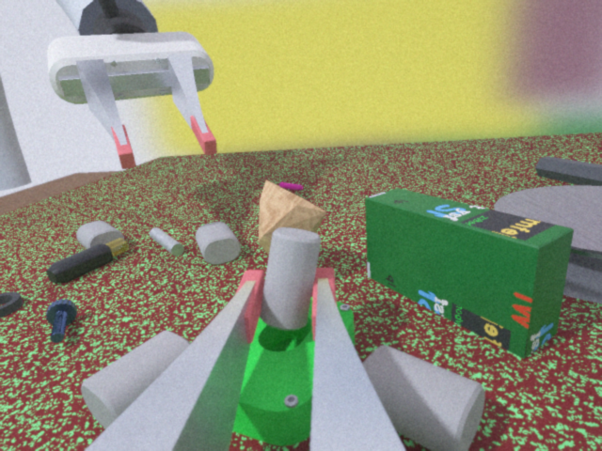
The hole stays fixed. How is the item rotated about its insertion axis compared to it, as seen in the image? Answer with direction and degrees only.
counterclockwise 21 degrees

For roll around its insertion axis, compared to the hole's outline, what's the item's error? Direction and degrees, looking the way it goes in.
Counterclockwise 21°

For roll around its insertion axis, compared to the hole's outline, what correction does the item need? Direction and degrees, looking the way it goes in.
Clockwise 21°

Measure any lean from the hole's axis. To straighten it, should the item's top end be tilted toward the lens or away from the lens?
Toward the lens, 12 degrees.

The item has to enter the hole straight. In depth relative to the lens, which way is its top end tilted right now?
Away from the lens

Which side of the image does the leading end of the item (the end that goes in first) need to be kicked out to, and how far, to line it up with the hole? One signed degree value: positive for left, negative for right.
-16°
